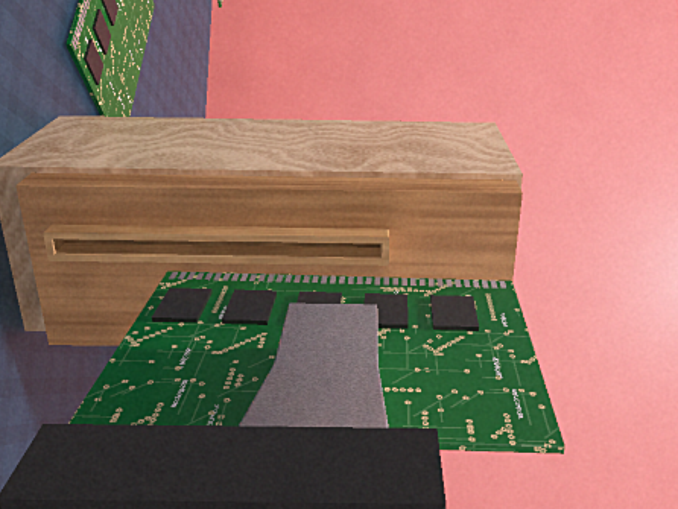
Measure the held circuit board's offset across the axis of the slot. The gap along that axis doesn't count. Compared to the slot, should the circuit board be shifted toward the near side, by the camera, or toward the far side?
Toward the far side, 8.7 mm.

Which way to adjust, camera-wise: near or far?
Far.

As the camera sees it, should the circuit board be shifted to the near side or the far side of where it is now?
the far side

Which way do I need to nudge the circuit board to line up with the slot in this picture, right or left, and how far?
Left, 29.4 mm

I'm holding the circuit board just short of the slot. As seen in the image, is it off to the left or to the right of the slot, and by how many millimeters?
To the right, 29.4 mm

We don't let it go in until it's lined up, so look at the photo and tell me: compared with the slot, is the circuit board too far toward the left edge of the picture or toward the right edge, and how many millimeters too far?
Toward the right edge, 29.4 mm

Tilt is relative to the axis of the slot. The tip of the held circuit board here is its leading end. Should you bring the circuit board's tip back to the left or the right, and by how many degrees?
The left, 2.1°

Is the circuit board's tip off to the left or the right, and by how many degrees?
The right, 2.1°
